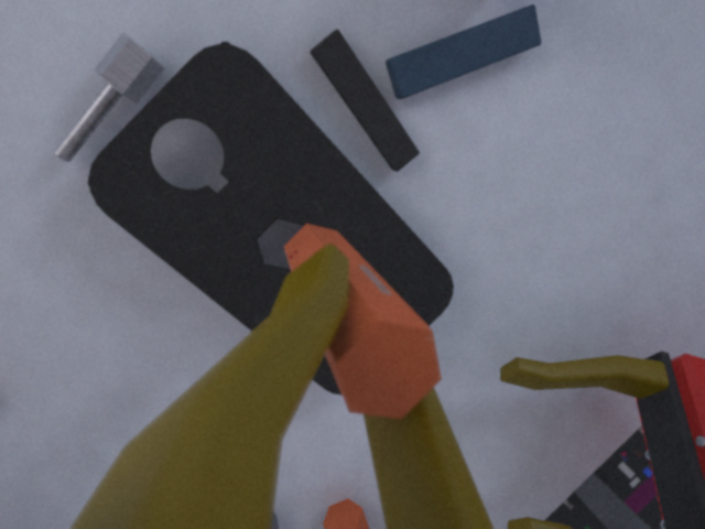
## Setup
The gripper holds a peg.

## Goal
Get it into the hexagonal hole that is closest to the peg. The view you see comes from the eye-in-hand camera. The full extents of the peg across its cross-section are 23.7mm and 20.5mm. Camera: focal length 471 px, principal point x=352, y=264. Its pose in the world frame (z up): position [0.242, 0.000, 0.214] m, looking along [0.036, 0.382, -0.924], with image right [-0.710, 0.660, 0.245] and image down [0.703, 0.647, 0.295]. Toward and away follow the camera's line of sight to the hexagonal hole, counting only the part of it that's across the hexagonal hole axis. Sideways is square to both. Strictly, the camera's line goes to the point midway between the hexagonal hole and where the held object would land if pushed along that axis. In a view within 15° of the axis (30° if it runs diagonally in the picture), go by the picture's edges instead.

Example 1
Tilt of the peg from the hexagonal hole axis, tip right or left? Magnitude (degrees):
0°
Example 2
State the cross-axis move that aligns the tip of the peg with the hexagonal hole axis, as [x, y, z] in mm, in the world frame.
[8.7, -2.4, 0.0]
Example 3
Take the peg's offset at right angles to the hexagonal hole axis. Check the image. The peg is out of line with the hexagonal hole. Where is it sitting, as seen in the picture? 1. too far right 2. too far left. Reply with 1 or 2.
1
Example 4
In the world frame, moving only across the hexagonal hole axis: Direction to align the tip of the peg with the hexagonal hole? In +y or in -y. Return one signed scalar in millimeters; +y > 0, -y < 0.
-2.4
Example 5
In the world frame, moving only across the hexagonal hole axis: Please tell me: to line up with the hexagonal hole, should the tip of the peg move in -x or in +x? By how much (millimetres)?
+x, 8.7 mm
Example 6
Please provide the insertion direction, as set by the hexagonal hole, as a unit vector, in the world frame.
[0.00, 0.00, -1.00]
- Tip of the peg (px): x=314, y=253
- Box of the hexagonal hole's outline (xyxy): [258, 220, 311, 271]
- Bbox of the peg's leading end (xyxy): [284, 224, 343, 281]
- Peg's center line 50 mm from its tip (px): x=346, y=302
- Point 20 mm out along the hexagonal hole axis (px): x=291, y=260
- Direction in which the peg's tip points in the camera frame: [-0.25, -0.29, 0.92]
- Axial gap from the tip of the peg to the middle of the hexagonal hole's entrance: 27.0 mm
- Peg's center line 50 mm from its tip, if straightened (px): x=345, y=302
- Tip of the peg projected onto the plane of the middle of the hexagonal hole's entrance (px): x=303, y=236
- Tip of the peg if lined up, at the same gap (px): x=293, y=265
